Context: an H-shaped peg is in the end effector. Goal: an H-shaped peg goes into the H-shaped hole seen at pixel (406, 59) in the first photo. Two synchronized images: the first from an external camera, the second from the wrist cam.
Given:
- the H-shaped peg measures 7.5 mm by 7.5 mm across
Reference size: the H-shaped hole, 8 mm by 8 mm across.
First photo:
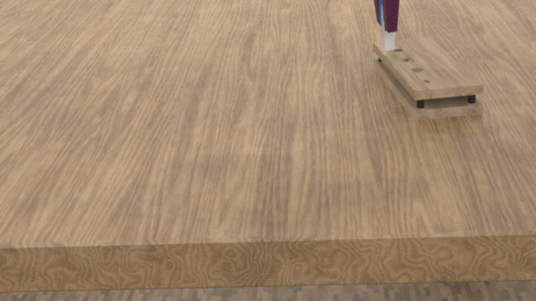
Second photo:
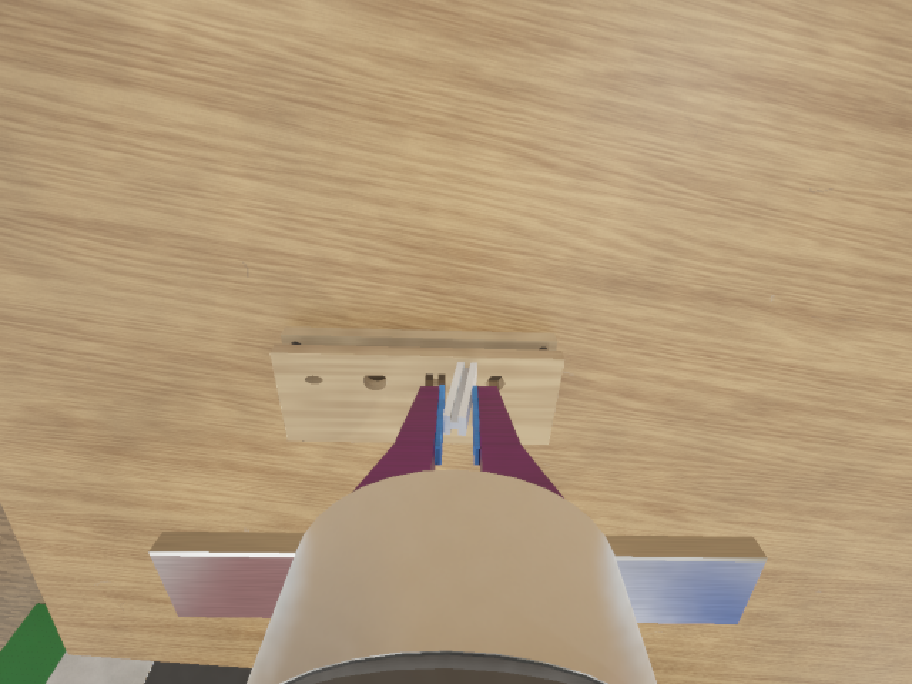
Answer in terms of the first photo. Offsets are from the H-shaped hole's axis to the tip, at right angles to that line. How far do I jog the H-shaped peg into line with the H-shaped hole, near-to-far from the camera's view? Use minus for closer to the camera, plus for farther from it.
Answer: -9 mm

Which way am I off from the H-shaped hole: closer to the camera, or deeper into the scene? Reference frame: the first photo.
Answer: Deeper into the scene.

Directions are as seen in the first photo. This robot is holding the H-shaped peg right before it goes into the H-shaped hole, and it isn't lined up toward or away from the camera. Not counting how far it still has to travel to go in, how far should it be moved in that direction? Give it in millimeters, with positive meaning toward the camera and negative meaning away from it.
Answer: +9 mm

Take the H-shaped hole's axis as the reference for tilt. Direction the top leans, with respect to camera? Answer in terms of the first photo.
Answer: Toward the camera.

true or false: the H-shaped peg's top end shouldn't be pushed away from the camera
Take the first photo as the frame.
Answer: false

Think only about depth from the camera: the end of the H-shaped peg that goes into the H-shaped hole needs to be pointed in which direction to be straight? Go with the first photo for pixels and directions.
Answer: Toward the camera

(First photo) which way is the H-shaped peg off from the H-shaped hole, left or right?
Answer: left

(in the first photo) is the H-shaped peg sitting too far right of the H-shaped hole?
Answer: no
